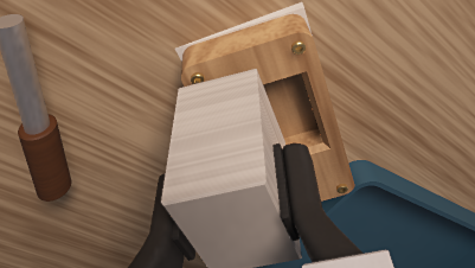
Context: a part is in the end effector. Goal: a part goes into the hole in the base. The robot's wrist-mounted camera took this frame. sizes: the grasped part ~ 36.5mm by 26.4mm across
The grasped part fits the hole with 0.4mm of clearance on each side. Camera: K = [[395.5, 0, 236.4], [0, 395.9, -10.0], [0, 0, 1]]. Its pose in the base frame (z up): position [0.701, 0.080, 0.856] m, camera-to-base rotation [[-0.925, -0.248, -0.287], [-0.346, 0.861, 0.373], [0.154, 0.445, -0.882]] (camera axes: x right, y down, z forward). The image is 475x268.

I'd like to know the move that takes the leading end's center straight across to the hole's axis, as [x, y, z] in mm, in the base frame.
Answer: [-19.0, 3.7, 1.0]

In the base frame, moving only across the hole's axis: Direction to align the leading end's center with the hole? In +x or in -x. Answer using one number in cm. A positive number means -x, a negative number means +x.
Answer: +1.9

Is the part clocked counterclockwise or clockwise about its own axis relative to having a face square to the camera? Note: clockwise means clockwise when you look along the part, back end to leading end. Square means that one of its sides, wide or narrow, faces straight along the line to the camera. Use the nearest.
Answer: Counterclockwise

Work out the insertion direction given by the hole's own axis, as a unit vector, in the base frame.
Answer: [-0.06, -0.05, -1.00]

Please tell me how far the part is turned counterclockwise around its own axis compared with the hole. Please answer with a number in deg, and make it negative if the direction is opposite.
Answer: 0

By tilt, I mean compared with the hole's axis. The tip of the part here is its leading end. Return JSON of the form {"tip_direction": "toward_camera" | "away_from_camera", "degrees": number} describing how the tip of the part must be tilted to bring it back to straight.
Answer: {"tip_direction": "away_from_camera", "degrees": 2}

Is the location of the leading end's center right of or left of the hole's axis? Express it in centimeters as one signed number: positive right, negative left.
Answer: -1.5

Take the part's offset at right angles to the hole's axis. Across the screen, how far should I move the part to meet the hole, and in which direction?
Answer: 15 mm to the right

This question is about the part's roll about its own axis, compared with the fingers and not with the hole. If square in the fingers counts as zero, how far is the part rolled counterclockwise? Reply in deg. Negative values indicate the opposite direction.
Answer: 0

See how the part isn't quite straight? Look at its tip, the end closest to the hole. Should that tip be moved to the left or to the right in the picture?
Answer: Left

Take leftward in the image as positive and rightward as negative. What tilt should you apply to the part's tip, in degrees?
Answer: 4°

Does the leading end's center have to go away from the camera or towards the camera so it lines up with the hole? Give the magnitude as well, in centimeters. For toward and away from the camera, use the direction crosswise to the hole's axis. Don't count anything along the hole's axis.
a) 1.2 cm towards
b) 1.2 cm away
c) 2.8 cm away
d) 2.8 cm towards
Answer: b

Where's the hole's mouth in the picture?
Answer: (278, 124)

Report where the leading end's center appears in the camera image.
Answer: (234, 115)

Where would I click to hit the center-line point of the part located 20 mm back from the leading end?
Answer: (235, 167)

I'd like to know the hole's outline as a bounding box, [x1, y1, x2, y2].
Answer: [227, 77, 324, 166]

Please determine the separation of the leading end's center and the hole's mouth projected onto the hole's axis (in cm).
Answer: 0.4

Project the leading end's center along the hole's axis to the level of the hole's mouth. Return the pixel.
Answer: (233, 106)
